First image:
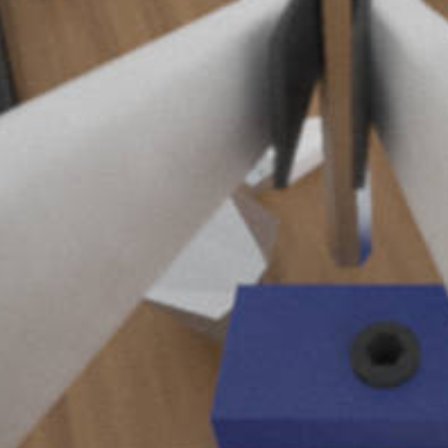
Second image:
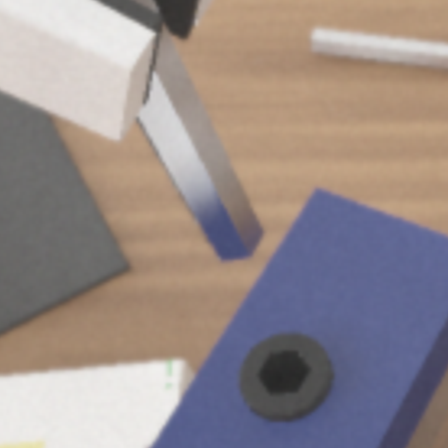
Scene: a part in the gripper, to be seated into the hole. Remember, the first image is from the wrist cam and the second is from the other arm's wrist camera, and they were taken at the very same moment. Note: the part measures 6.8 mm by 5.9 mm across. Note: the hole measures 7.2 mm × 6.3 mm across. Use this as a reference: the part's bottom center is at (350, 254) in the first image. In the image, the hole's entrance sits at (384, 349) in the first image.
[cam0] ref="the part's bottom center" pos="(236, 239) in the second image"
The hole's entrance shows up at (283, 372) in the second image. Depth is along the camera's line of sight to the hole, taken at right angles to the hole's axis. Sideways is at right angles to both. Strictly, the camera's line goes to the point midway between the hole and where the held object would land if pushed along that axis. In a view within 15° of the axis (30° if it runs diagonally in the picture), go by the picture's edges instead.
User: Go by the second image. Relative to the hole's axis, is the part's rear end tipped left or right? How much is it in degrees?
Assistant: left, 1°
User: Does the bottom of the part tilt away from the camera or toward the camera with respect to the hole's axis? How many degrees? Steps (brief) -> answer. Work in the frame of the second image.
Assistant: Bottom at (236, 239)
30 mm back along its center line: (158, 91)
If it were straight, that would be at (160, 78)
The difference has a component of 10.8 px toward the camera
At about 8.03 px/mm, that's 10.8 / 8.03 = 1.3 mm
Its rear end leans asin(1.3 / 30) = 2° that way, so its bottom points away from the camera
=> away, 2°
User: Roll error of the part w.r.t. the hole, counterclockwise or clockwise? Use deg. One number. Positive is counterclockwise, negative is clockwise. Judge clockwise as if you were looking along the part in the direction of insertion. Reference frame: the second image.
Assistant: 2
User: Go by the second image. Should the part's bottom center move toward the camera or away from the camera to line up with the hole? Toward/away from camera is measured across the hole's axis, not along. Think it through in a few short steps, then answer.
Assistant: The second image: bottom at (236, 239), hole at (283, 372)
The first image: bottom at (350, 254), hole at (384, 349)
Let g be the gap along the axis, d the offset away from the second image's camera, and s the offset to the right in the second image
s ≈ 1.7 mm
In the second image it looks 16.3 mm out along the axis: 0.47 g + 0.88 d - 0.01 s = 16.3
In the first image it looks 14.6 mm out along the axis: 0.57 g - 0.57 d + 0.59 s = 14.6
Solving: g = 27.6 mm, d = 3.8 mm
=> toward
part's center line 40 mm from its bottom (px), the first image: (341, 56)
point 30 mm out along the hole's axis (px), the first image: (373, 234)
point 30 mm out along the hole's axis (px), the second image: (228, 259)
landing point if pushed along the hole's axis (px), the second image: (285, 344)
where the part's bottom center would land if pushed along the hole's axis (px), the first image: (362, 359)
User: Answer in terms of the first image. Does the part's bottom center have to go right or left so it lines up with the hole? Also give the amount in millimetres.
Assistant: right, 3.9 mm
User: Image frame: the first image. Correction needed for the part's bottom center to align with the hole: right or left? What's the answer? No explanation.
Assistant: right
